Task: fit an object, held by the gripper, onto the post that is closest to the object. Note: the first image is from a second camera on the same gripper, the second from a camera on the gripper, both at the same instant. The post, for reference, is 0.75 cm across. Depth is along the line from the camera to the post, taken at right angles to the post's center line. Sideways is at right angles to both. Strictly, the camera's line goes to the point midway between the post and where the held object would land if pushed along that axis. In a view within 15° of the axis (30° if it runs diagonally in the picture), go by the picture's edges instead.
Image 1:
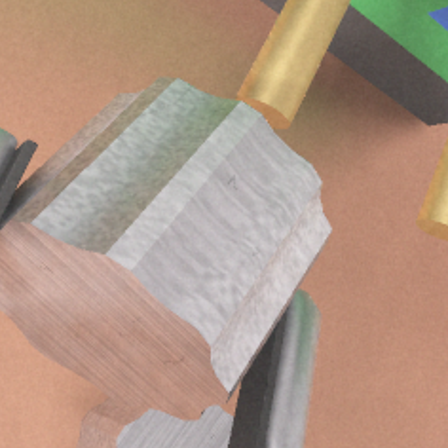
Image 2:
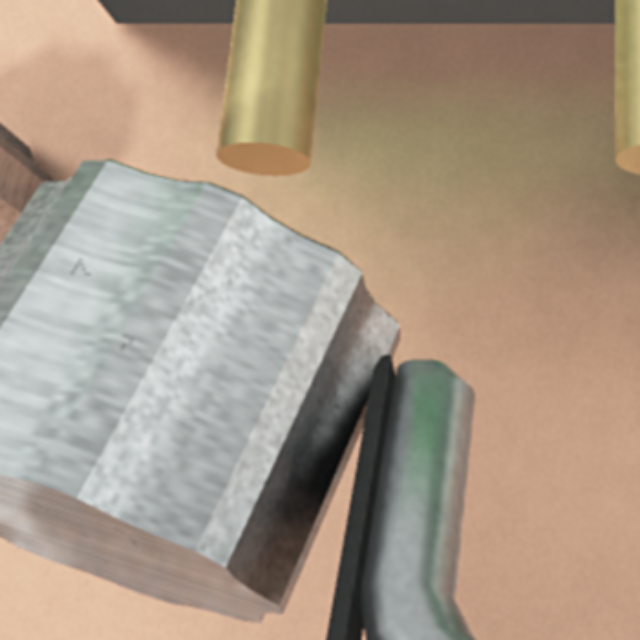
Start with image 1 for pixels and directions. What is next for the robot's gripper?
Tilt the object's back end 10 degrees right and 18 degrees away from the camera, pivoting on its leading end. Shift the object 1.0 mm right and 1.9 mm away from the camera. Then guide it straight on.
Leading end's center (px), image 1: (220, 176)
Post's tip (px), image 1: (261, 113)
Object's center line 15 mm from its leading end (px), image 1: (138, 276)
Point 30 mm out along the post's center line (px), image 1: (140, 352)
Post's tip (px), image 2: (264, 159)
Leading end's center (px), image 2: (224, 271)
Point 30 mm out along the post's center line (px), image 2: (219, 547)
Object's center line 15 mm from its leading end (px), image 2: (127, 451)
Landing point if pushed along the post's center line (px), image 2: (239, 153)
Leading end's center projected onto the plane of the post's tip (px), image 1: (257, 105)

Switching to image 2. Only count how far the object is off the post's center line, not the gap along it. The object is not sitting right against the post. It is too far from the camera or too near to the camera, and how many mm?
Too near to the camera, by 0.8 mm.

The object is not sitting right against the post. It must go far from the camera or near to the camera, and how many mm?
Far from the camera, by 0.8 mm.

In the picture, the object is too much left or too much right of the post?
Too much left

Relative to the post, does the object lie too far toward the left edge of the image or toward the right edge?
It lies too far toward the left edge.

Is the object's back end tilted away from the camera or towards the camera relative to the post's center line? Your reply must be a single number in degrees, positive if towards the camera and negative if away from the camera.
+7

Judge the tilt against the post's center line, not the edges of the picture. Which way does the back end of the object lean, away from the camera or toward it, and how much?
Toward the camera, 7 degrees.
